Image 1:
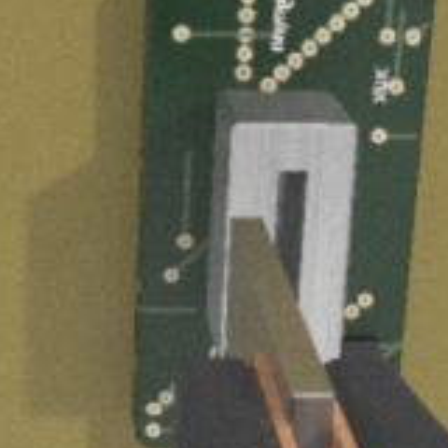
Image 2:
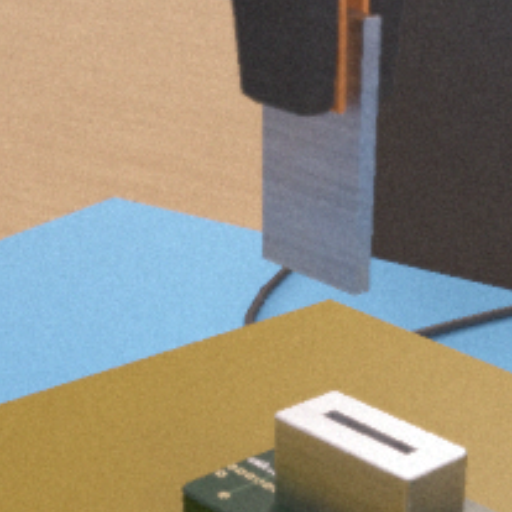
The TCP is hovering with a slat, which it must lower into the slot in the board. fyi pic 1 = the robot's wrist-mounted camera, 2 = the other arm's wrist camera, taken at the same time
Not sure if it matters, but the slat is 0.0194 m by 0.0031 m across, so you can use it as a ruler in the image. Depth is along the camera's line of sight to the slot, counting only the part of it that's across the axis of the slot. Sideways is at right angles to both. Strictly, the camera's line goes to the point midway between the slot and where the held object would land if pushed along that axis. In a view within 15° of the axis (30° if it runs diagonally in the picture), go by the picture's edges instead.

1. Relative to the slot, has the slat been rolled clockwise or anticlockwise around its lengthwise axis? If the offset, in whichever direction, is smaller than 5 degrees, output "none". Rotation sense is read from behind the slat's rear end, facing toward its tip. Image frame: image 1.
none
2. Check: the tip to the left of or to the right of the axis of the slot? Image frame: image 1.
left
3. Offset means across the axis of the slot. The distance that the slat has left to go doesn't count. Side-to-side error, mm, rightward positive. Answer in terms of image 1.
-6.7 mm
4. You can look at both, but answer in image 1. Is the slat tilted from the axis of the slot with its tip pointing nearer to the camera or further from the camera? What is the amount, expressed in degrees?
nearer, 1 degree
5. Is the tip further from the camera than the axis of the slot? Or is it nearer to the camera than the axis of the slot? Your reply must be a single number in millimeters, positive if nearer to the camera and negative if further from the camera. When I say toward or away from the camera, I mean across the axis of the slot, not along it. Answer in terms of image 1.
+6.9
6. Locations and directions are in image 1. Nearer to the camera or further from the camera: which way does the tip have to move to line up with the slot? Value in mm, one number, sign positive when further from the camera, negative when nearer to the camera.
+6.9
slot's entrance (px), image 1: (287, 252)
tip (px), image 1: (241, 310)
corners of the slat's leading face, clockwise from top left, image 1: (229, 216), (262, 216), (253, 400), (222, 400)
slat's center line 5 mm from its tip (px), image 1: (248, 331)
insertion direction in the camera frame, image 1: [0.00, -0.31, 0.95]
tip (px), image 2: (314, 275)
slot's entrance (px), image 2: (369, 431)
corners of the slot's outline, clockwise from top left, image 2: (319, 414), (334, 409), (421, 449), (407, 456)
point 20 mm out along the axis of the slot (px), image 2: (373, 313)
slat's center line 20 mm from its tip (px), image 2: (317, 138)
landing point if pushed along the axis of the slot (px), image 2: (313, 440)
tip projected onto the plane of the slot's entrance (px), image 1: (212, 221)
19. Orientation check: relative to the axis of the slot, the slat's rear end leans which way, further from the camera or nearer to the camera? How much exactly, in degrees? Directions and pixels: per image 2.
nearer, 1 degree
